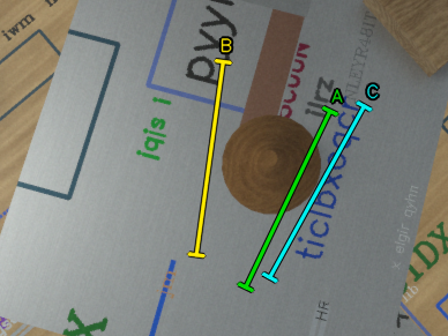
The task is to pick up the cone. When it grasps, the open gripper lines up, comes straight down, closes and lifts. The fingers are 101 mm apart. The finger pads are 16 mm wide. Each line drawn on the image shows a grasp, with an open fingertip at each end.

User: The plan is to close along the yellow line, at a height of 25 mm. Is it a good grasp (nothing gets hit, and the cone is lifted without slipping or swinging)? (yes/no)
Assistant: no
